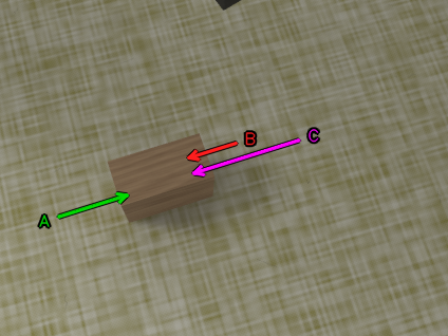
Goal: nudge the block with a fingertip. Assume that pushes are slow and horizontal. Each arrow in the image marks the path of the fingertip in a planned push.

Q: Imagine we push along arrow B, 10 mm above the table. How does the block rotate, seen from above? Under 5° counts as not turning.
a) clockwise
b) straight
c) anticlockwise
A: c
